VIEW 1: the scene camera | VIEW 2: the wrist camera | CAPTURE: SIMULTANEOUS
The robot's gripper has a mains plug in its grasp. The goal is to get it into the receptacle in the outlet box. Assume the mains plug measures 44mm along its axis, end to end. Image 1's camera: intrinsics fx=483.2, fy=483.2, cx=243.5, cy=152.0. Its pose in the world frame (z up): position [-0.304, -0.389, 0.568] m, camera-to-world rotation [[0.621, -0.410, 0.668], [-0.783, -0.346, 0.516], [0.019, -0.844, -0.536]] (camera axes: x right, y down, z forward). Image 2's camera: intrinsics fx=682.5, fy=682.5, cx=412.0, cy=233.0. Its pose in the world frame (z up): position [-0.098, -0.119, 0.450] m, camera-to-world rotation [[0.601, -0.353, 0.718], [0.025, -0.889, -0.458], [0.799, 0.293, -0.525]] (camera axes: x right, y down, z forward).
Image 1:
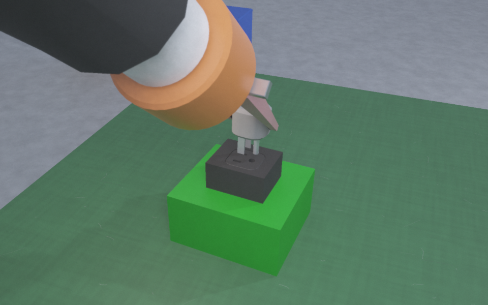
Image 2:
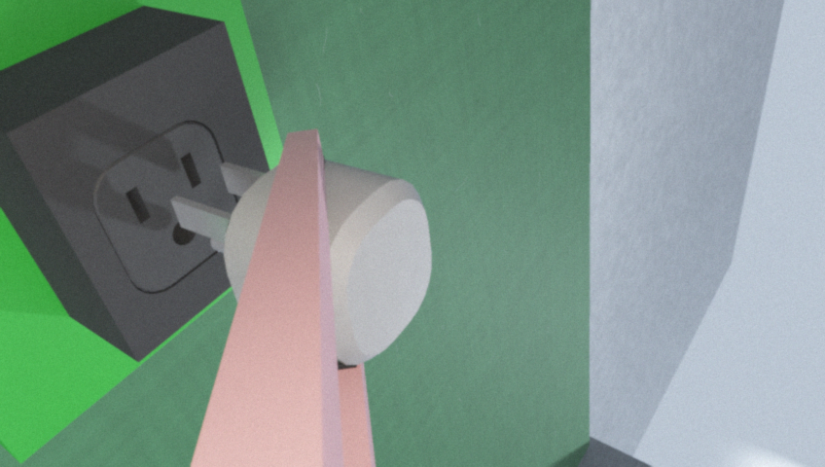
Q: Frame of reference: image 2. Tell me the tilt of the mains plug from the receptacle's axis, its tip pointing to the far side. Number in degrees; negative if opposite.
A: -2
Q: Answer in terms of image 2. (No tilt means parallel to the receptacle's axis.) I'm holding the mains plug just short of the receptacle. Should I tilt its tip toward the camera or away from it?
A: Away from the camera.
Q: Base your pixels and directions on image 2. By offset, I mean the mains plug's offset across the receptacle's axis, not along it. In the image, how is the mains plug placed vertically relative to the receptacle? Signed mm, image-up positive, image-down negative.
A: +1.7 mm
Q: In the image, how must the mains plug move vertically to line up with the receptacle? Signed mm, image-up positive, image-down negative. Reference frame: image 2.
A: -1.7 mm
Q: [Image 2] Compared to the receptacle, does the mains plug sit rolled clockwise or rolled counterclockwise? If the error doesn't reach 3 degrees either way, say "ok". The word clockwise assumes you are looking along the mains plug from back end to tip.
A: ok
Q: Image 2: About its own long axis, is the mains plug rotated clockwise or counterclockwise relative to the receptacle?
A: Clockwise
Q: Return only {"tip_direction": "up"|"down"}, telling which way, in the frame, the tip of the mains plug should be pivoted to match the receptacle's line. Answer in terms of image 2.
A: {"tip_direction": "up"}
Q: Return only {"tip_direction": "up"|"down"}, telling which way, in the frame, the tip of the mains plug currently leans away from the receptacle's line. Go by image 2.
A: {"tip_direction": "down"}
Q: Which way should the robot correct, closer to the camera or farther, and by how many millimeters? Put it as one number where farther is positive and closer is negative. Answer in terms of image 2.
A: -3.8 mm
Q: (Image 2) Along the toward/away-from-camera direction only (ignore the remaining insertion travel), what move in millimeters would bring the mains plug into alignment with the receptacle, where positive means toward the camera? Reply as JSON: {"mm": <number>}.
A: {"mm": 3.8}
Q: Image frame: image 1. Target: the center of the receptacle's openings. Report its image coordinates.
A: x=245, y=158
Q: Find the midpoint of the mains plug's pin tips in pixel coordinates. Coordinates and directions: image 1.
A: x=249, y=152
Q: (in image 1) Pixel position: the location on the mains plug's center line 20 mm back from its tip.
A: x=250, y=131
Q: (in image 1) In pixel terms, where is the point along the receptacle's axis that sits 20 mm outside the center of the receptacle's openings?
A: x=246, y=138
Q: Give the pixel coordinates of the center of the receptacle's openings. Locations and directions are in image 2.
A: x=174, y=208
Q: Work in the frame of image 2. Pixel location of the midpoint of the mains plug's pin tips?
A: x=209, y=214
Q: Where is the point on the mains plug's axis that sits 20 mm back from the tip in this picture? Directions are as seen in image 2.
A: x=285, y=241
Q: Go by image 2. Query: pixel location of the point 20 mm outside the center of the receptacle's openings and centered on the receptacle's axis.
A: x=242, y=239
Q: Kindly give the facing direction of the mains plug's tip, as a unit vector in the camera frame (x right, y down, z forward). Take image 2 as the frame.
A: [-0.84, -0.25, 0.48]
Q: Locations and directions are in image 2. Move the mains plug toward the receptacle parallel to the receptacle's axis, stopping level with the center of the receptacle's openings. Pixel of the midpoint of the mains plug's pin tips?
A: x=192, y=207
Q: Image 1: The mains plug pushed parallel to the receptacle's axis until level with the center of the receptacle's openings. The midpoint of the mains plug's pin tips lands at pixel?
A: x=249, y=157
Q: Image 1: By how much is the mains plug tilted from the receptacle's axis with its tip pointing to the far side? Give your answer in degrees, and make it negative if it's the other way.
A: -4
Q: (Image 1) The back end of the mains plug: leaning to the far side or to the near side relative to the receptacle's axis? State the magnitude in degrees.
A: Far side, 4 degrees
